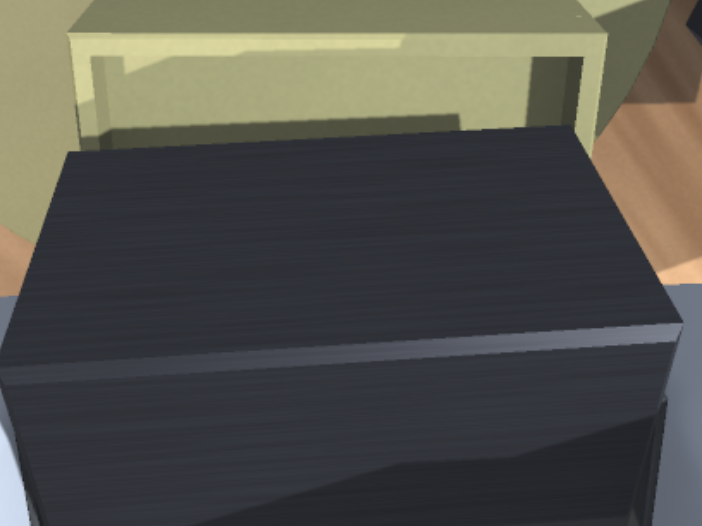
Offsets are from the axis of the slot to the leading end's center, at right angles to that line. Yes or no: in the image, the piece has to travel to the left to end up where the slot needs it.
No
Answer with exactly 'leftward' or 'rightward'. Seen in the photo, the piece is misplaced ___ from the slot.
leftward
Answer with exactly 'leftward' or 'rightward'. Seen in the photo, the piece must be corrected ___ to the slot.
rightward
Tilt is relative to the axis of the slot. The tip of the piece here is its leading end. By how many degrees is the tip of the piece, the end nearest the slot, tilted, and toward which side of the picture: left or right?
4° to the left
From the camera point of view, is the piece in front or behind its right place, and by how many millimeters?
Behind, 3.6 mm
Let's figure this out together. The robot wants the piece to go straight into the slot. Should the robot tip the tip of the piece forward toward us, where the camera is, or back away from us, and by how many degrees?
Back away from us, 8 degrees.
